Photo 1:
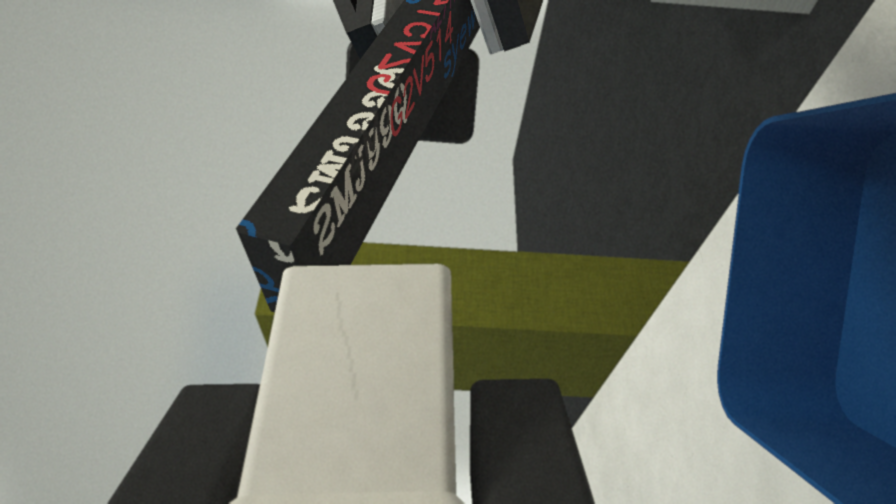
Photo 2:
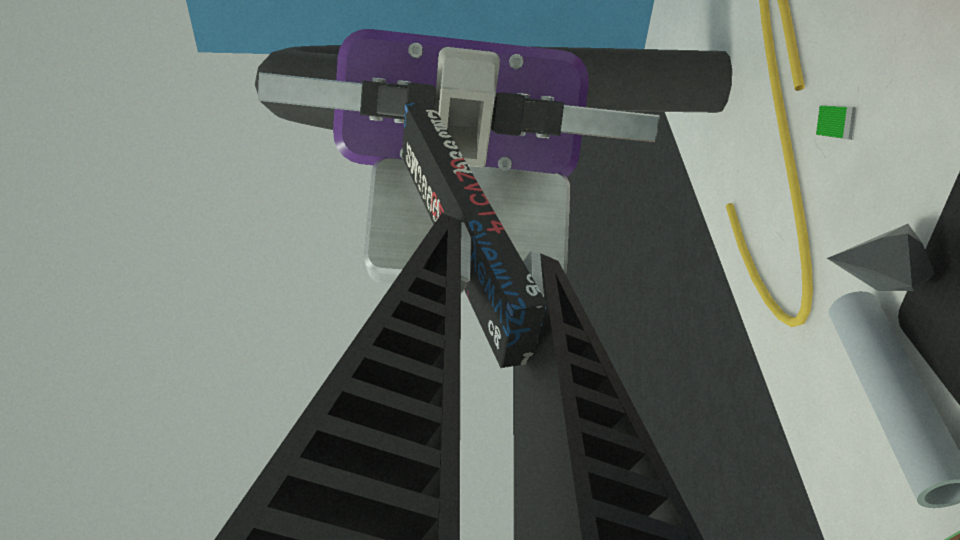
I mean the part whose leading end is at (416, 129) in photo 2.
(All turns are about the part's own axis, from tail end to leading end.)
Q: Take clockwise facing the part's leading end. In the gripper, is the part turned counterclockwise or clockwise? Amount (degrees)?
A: 21° clockwise
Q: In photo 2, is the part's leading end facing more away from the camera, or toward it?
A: Away
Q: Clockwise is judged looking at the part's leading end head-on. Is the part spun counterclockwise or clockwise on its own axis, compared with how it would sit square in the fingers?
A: Clockwise
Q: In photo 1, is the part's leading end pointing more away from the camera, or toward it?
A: Toward
